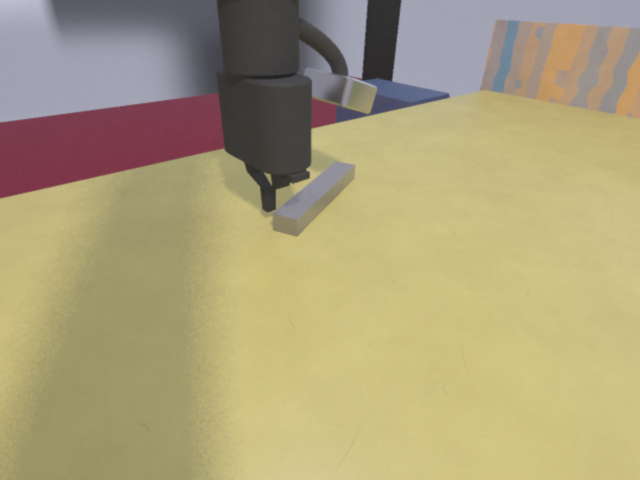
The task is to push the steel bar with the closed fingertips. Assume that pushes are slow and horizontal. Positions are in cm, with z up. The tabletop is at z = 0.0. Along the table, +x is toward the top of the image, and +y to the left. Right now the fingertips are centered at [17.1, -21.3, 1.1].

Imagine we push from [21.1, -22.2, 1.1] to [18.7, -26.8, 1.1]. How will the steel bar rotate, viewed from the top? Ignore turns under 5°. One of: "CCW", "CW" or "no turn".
CCW
